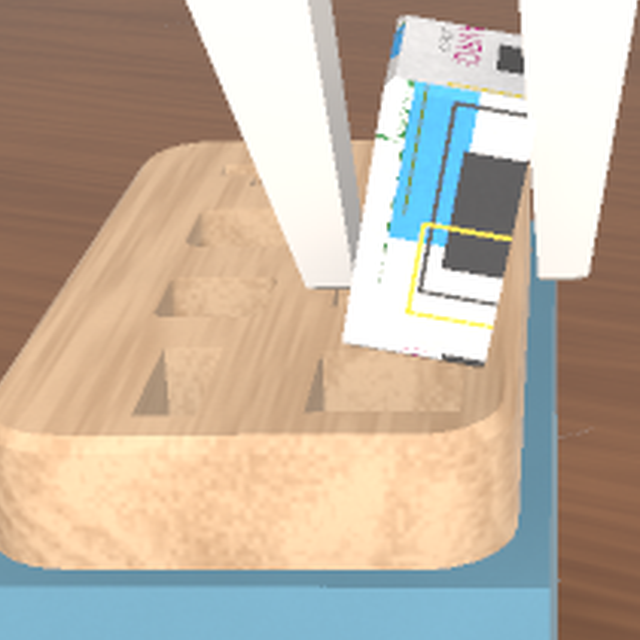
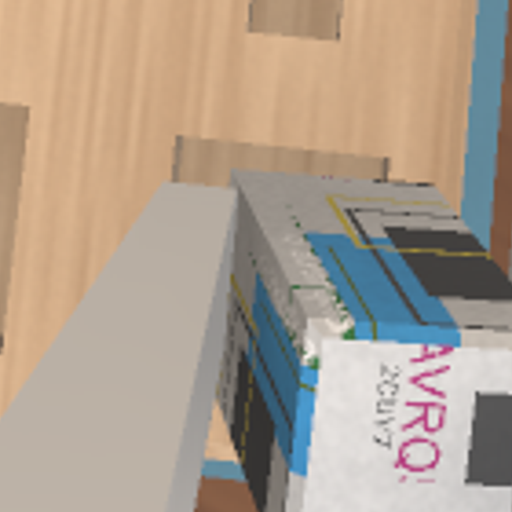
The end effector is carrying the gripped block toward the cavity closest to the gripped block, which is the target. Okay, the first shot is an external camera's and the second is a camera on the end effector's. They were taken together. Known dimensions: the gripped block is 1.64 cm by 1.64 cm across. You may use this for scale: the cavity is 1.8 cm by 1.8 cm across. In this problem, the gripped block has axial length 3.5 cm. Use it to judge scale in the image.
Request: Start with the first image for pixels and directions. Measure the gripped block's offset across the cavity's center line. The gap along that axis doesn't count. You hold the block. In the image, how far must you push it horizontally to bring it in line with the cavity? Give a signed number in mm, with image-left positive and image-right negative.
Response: +3.8 mm
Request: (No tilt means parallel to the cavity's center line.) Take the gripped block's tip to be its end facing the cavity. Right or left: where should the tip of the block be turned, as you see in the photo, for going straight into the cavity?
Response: right
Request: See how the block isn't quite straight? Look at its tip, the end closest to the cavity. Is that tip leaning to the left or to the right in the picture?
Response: Left
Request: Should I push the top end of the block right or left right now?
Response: Left
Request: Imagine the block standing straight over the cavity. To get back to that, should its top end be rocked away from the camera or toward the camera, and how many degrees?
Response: Away from the camera, 14.1 degrees.
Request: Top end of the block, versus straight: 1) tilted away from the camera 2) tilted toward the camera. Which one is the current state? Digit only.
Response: 2
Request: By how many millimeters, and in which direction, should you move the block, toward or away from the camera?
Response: 0.7 mm away from the camera
